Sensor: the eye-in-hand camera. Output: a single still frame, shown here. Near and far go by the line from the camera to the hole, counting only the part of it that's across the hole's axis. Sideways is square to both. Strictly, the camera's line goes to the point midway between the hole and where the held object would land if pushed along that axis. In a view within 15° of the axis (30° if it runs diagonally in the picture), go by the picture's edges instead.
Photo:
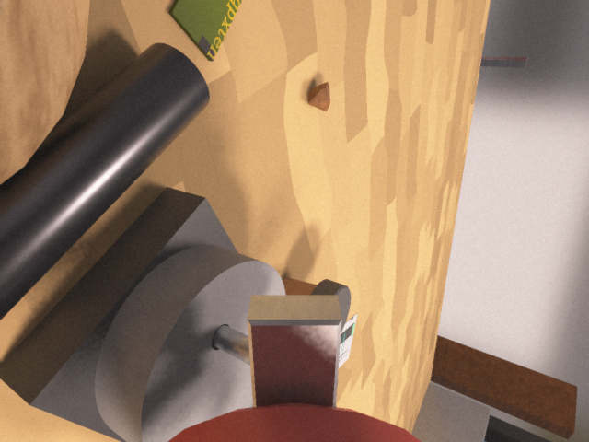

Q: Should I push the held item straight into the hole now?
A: Yes. It's lined up and straight, so guide it straight in.
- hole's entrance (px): (221, 337)
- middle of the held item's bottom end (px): (221, 336)
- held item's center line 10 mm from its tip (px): (244, 347)
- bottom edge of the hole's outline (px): (214, 349)
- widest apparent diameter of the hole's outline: 29 px
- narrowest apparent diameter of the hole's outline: 15 px
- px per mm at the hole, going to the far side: 1.6
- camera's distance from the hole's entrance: 13.7 cm
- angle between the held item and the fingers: 58°
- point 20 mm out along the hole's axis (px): (269, 361)
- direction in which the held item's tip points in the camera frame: [-0.84, -0.23, 0.48]
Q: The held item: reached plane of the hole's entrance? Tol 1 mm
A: yes
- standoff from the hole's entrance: 0.2 mm
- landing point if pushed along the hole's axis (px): (220, 335)
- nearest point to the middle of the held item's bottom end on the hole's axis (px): (221, 337)
